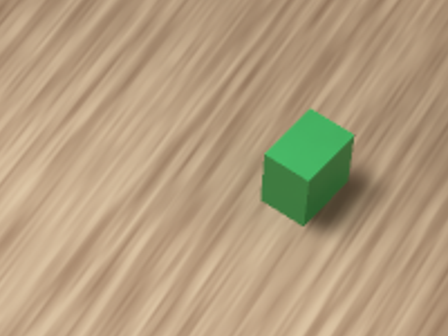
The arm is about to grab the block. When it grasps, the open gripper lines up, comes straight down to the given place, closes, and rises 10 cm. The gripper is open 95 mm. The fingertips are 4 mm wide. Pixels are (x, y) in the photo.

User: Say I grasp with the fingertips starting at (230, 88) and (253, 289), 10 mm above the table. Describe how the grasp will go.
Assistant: The fingers miss it, and close on air.
